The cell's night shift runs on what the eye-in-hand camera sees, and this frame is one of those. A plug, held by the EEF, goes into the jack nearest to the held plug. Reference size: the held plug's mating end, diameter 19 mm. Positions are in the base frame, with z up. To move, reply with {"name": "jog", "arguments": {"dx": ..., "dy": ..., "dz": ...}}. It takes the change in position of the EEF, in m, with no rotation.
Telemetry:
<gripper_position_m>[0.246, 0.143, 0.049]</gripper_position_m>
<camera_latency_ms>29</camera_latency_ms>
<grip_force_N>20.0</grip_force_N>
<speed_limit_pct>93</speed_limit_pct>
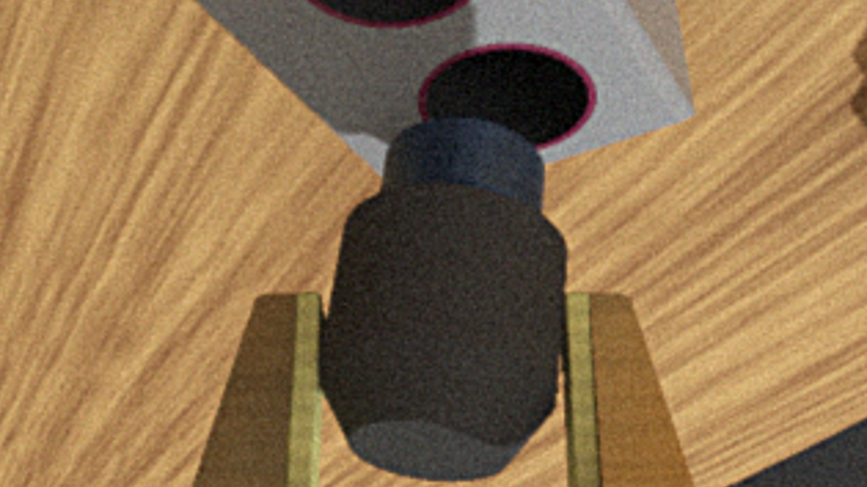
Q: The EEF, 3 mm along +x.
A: {"name": "jog", "arguments": {"dx": 0.003, "dy": 0.000, "dz": 0.000}}

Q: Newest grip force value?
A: 20.0 N
